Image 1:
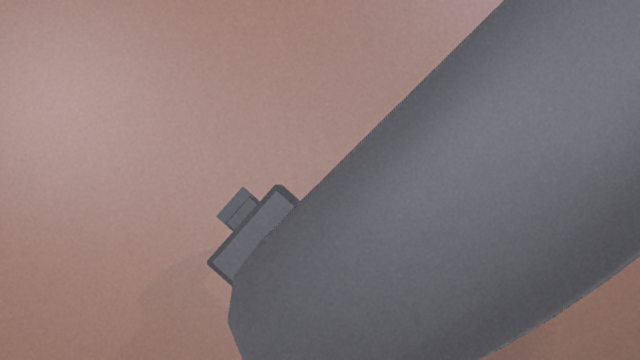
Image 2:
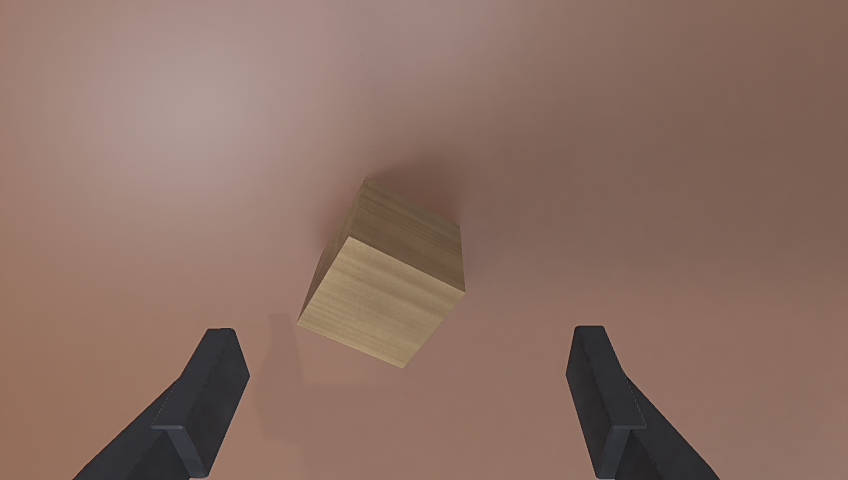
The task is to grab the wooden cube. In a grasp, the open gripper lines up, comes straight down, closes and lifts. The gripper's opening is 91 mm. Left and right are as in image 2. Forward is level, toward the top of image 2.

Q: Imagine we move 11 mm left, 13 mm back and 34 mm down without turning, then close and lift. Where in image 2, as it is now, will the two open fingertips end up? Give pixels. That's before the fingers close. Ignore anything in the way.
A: [253, 307] and [508, 305]

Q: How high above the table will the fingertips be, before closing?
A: 7 mm

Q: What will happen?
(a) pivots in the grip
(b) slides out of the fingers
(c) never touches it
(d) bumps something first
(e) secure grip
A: b
